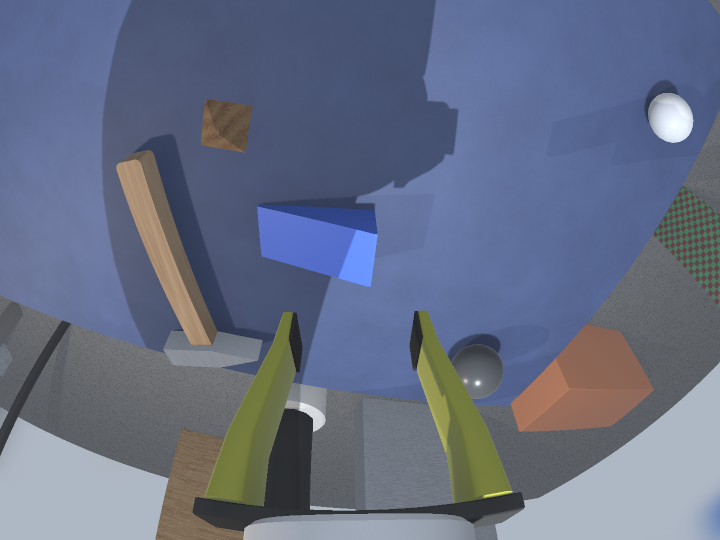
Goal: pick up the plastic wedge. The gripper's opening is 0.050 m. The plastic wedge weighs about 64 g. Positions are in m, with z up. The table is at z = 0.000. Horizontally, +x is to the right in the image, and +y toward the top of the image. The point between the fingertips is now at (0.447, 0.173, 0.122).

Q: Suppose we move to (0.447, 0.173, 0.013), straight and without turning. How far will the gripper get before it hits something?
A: About 0.103 m
